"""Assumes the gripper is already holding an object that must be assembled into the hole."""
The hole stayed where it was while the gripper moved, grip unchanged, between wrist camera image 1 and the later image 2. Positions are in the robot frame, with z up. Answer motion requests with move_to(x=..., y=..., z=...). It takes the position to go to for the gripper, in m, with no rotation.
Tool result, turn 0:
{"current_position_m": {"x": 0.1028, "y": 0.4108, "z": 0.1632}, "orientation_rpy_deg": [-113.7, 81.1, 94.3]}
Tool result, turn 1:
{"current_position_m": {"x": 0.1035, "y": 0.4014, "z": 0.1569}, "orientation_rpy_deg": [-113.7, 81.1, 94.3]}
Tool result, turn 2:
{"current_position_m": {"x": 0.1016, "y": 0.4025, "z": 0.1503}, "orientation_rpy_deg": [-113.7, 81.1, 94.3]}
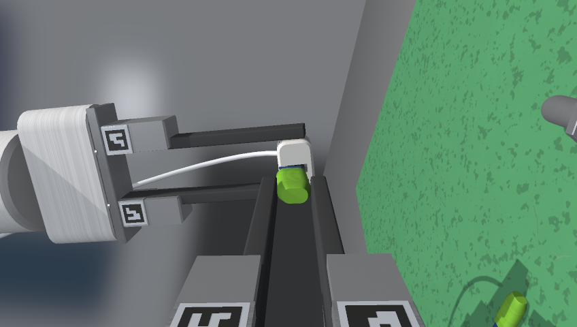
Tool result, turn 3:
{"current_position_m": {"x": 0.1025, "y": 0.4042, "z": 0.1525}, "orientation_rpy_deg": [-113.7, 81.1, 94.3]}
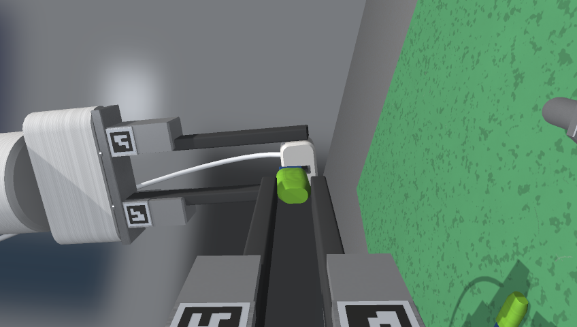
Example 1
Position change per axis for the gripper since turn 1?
{"x": -0.0010, "y": 0.0028, "z": -0.0044}
